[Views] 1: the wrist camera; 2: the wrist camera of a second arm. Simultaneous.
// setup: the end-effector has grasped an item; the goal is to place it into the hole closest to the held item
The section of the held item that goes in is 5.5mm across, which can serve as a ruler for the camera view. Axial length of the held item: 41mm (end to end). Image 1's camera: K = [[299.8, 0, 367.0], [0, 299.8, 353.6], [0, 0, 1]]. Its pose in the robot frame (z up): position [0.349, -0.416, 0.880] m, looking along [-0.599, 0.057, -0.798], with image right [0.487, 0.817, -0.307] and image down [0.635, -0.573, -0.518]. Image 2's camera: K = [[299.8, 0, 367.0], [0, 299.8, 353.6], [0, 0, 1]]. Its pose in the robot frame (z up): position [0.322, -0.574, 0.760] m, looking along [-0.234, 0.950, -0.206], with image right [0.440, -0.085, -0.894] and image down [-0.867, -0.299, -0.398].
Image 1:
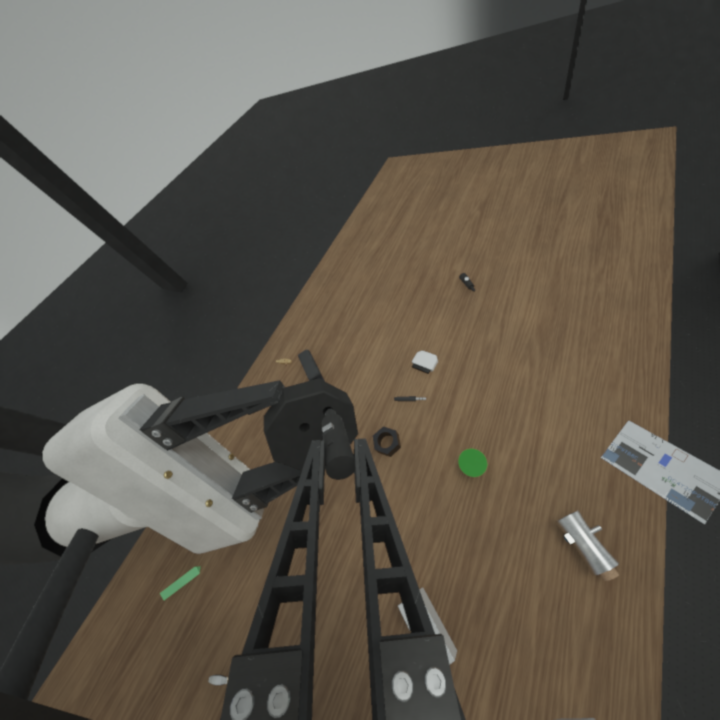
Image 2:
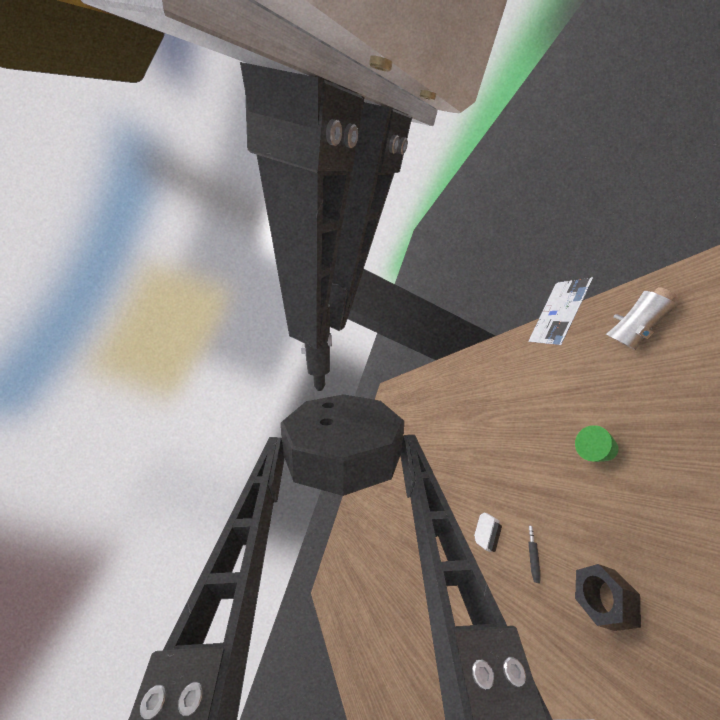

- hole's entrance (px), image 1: (327, 411)
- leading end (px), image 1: (329, 411)
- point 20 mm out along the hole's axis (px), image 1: (335, 432)
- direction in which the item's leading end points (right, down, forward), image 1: [-0.22, -0.40, 0.89]
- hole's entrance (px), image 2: (328, 405)
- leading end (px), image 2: (319, 389)
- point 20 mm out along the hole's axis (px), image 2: (327, 366)
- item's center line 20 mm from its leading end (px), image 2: (317, 351)
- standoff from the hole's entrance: 7.3 mm
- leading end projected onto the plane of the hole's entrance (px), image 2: (320, 403)
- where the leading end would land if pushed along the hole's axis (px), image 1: (327, 404)
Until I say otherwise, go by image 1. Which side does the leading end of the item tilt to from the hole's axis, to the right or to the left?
right
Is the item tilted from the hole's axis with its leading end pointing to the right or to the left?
right
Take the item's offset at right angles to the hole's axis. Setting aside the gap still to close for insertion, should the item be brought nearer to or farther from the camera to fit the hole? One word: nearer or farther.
farther
